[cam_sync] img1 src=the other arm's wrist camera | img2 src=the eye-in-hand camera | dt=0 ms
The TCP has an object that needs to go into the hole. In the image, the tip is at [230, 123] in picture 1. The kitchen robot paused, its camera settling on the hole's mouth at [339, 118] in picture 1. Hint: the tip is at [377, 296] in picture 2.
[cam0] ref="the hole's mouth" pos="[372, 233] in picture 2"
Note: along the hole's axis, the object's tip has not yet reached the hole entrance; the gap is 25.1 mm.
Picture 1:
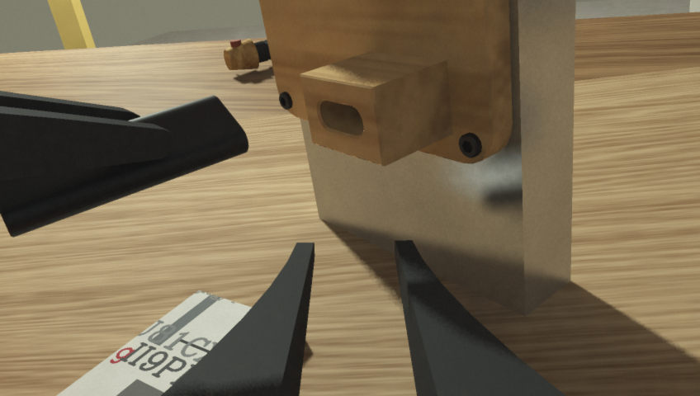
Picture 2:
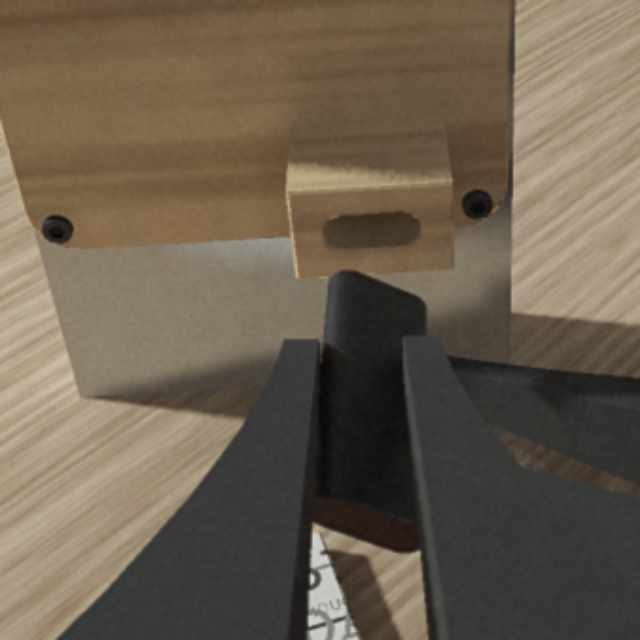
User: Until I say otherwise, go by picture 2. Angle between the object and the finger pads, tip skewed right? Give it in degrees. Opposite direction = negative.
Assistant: 3
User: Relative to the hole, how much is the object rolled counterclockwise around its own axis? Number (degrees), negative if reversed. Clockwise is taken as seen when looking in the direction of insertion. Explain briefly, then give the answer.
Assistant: Across its tip, its midline runs from [330, 277] to [423, 314]
Matched to the hole, that would run from [326, 297] to [429, 294]
So it's rolled about 29° clockwise
Answer: -29
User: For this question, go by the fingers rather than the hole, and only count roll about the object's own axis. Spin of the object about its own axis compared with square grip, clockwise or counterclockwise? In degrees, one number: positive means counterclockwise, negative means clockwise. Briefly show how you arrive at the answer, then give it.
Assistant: Across its tip, its midline runs from [330, 277] to [423, 314]
Square in the fingers, that would run from [326, 295] to [429, 296]
So it's rolled about 27° clockwise
Answer: -27
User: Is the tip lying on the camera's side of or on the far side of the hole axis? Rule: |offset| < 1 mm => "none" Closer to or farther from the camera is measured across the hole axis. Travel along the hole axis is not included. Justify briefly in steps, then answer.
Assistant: Picture 2: tip at [377, 296], hole at [372, 233]
Picture 1: tip at [230, 123], hole at [339, 118]
Let g be the gap along the axis, d the offset away from picture 2's camera, and s the offset to the right in picture 2
s ≈ 0.4 mm
In picture 2 it looks 8.6 mm out along the axis: 0.58 g + 0.81 d = 8.6
In picture 1 it looks 19.2 mm out along the axis: 0.84 g + 0.21 d - 0.51 s = 19.2
Solving: g = 24.9 mm, d = -7.2 mm
Answer: Camera's side
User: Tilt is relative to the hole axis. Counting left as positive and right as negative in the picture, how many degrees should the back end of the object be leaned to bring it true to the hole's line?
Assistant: -3°
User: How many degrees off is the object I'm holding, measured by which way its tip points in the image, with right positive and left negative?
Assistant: 3°
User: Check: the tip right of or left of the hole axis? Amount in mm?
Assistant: Right, 0.4 mm
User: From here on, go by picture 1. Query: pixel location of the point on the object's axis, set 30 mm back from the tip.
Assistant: [63, 178]
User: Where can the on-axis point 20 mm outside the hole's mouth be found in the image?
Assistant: [260, 149]
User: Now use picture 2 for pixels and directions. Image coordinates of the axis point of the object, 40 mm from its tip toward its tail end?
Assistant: [368, 526]
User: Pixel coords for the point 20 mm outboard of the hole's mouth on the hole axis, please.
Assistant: [375, 314]
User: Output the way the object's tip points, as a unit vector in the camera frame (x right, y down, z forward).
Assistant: [0.04, -0.59, 0.81]
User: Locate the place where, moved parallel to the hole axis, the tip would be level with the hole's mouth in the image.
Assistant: [373, 194]
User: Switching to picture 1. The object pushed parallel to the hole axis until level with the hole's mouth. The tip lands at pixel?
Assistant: [335, 86]
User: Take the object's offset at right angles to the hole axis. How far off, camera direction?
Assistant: 3.0 mm too close to the camera.
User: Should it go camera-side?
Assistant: No.
